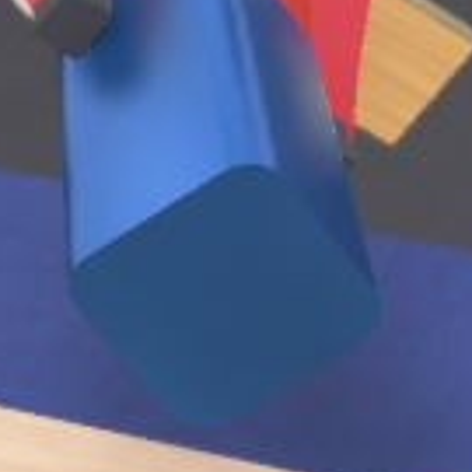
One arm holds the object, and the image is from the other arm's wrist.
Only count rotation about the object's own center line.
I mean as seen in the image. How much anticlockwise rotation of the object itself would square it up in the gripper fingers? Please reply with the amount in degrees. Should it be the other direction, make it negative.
20
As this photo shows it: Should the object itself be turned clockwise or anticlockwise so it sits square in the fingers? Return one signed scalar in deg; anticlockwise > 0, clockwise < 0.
20
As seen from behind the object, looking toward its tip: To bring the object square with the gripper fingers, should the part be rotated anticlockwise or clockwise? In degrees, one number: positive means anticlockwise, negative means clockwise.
-20
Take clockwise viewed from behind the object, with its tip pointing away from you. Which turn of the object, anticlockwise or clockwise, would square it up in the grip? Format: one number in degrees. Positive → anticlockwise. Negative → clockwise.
-20
